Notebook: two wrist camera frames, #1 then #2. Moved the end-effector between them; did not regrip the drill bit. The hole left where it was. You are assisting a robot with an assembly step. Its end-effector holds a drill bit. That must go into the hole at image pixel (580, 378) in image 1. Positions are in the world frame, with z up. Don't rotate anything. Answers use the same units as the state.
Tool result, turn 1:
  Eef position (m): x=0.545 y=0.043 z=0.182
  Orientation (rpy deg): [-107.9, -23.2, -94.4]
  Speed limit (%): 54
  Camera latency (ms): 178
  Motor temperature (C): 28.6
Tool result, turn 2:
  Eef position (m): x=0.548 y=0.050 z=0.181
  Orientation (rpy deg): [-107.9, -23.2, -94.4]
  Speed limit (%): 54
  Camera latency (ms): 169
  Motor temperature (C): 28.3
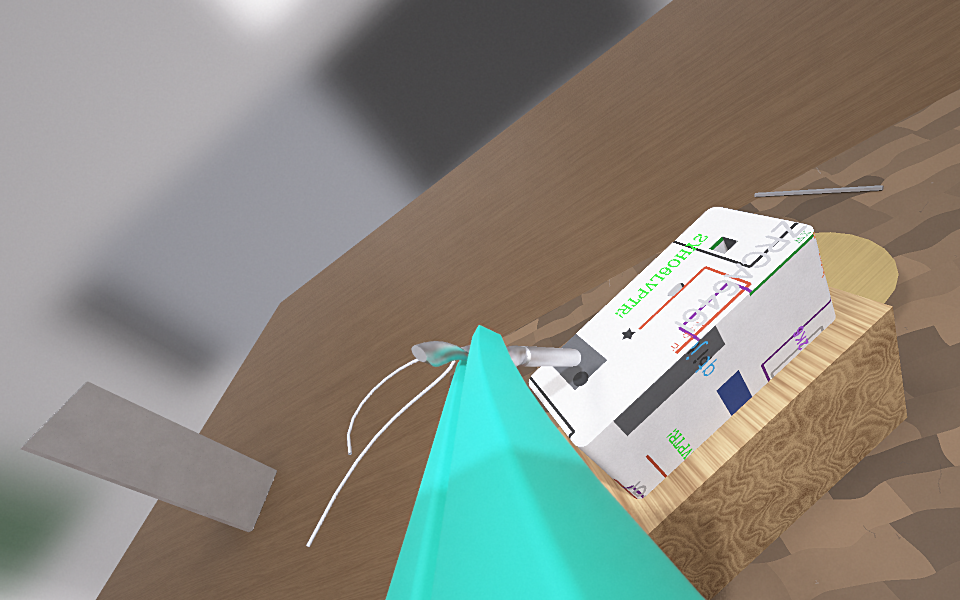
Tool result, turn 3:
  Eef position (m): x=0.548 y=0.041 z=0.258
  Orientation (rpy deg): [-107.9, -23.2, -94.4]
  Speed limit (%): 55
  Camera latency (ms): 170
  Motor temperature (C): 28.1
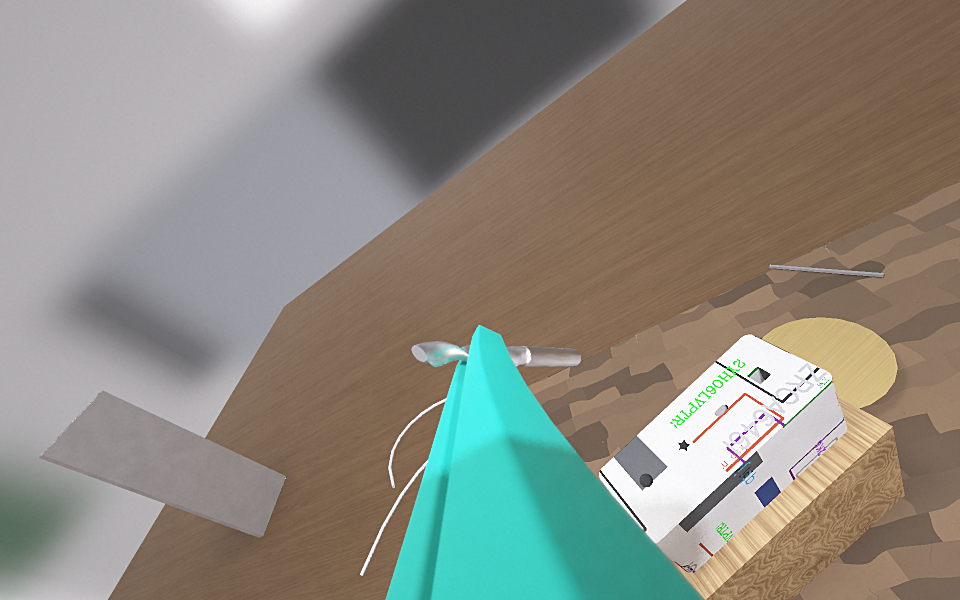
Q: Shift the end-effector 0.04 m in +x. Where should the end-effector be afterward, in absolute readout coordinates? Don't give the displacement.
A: x=0.588 y=0.041 z=0.258
